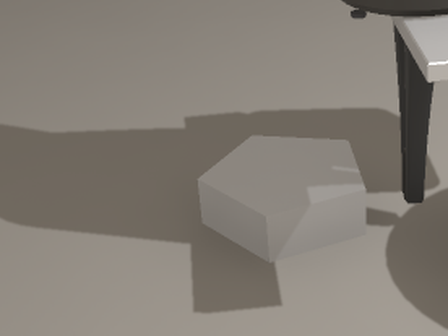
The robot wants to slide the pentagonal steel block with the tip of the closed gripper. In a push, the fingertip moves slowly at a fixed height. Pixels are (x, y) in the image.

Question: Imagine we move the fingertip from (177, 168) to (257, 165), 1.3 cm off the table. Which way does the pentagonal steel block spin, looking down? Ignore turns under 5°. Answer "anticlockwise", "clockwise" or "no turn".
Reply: clockwise
